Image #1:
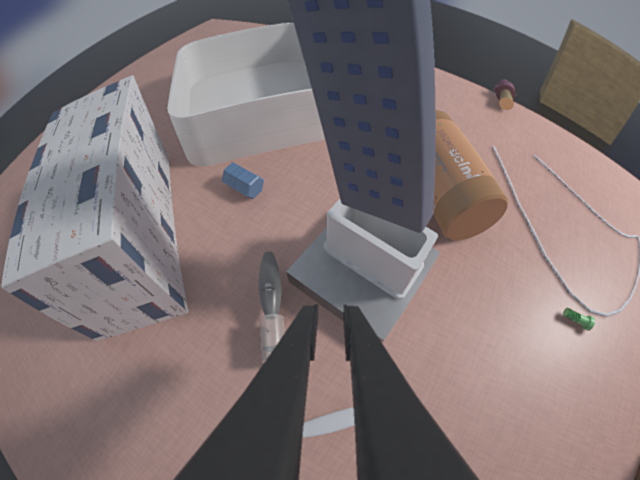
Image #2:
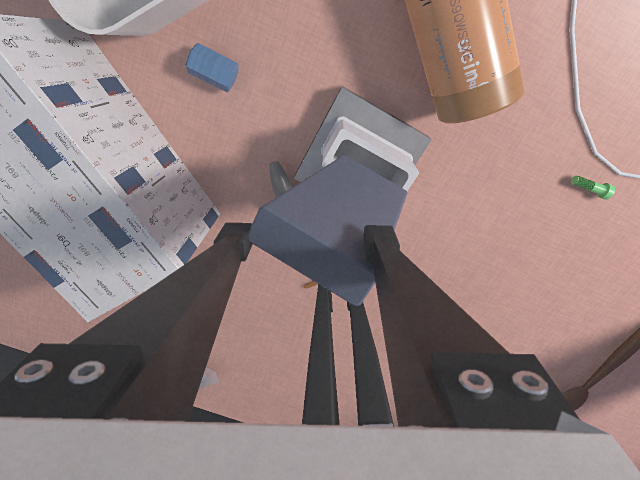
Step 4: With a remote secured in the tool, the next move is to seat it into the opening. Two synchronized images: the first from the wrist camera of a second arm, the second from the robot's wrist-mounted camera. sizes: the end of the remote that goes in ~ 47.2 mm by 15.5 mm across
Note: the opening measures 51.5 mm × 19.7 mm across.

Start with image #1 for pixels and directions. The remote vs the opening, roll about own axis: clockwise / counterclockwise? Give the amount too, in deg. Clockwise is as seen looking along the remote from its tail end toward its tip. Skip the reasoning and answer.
2 degrees counterclockwise

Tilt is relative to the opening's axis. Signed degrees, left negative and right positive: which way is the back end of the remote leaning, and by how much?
-14°

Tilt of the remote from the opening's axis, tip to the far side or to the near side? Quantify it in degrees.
3 degrees to the near side

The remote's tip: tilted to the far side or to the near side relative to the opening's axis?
Near side

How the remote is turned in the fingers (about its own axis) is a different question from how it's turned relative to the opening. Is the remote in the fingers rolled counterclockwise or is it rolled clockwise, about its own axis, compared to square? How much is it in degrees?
27 degrees clockwise

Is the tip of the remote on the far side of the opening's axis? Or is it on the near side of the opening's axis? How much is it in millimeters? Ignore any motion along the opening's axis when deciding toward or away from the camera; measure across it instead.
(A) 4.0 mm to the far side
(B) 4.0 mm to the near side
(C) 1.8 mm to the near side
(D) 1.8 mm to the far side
B

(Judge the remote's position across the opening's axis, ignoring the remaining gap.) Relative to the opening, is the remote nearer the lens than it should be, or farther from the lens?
Nearer
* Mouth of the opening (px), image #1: [383, 224]
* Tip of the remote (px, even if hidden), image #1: [385, 208]
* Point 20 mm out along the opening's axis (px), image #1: [389, 202]
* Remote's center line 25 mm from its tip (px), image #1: [381, 170]
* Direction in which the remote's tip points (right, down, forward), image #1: [0.21, 0.62, 0.75]
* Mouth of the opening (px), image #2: [370, 168]
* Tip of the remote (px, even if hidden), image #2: [369, 183]
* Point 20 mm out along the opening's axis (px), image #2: [372, 177]
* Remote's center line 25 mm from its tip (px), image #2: [362, 191]
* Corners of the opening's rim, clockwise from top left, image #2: [344, 136], [411, 174], [395, 198], [329, 163]
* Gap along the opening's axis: 19.3 mm
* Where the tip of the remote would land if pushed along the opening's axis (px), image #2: [367, 174]
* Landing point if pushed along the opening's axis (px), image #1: [379, 229]
